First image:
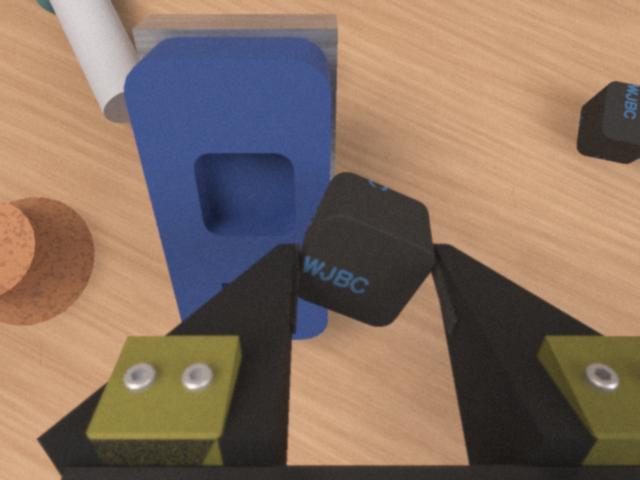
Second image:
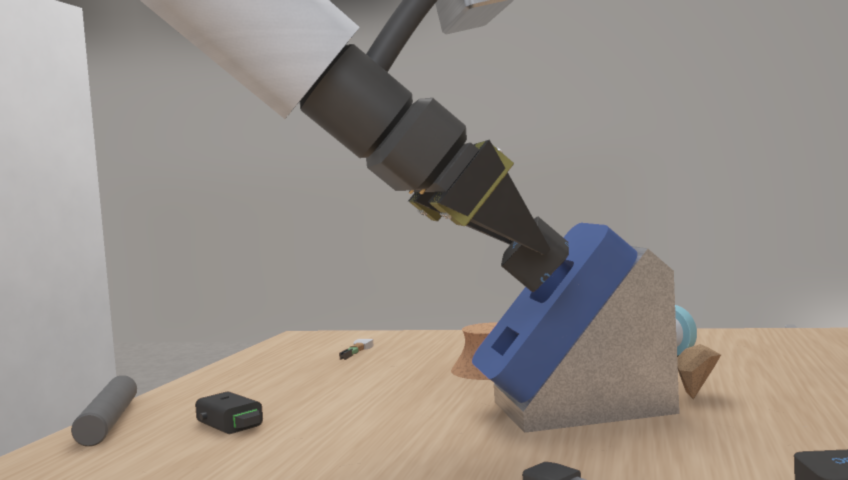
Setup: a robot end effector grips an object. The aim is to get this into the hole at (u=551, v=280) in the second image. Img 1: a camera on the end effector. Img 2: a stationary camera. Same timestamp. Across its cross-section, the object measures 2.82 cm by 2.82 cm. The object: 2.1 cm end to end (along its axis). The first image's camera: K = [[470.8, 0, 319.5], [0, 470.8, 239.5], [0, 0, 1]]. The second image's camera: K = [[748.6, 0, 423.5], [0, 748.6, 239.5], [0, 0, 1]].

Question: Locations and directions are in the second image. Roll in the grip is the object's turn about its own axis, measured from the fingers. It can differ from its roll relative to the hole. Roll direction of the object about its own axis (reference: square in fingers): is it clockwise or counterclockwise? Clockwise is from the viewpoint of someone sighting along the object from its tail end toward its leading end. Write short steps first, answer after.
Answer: Across its leading end, its midline runs from (532, 285) to (569, 247)
Square in the fingers, that would run from (533, 287) to (567, 245)
So it's rolled about 22° clockwise
Answer: clockwise

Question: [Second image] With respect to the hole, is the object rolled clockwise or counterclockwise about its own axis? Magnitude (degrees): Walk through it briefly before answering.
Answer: Across its leading end, its midline runs from (532, 285) to (569, 247)
Matched to the hole, that would run from (533, 287) to (567, 245)
So it's rolled about 22° clockwise
Answer: clockwise, 22 deg

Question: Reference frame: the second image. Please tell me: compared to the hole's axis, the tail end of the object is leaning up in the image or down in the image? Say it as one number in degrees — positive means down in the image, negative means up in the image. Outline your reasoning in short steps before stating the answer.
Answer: Leading end at (550, 266)
10 mm back along its center line: (536, 254)
If it were straight, that would be at (536, 255)
The difference has a component of 0.2 px up in the image
At about 1.94 px/mm, that's 0.2 / 1.94 = 0.1 mm
Its tail end leans asin(0.1 / 10) = 1° that way, so its leading end points down in the image
Answer: -1

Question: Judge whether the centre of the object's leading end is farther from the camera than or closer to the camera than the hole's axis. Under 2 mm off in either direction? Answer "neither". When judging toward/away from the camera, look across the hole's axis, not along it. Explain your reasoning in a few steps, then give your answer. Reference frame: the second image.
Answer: The second image: leading end at (550, 266), hole at (551, 280)
The first image: leading end at (364, 227), hole at (246, 197)
Let g be the gap along the axis, d the offset away from the second image's camera, and s the offset downward in the second image
s ≈ -5.4 mm
In the second image it looks 4.6 mm out along the axis: 0.94 g + 0.33 d = 4.6
In the first image it looks 33.0 mm across the axis (right is positive): -0.99 d + 0.15 s = 33.0
Solving: g = 16.9 mm, d = -34.2 mm
Answer: closer

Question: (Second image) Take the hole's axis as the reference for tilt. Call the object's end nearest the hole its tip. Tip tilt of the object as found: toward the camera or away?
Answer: As found, the tip is tilted 7° toward the camera.
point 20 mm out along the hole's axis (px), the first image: (237, 235)
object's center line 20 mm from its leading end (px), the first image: (360, 272)
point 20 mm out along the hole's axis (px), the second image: (525, 258)
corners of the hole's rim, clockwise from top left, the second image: (557, 257), (576, 262), (544, 304), (527, 297)
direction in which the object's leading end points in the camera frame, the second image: [0.77, 0.64, 0.05]
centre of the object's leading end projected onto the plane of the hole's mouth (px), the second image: (574, 286)
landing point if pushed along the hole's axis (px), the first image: (359, 195)

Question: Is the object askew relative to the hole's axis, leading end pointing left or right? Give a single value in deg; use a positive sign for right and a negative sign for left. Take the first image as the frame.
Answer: 7

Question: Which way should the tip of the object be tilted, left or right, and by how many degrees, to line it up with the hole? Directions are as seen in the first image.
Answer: Left, 7 degrees
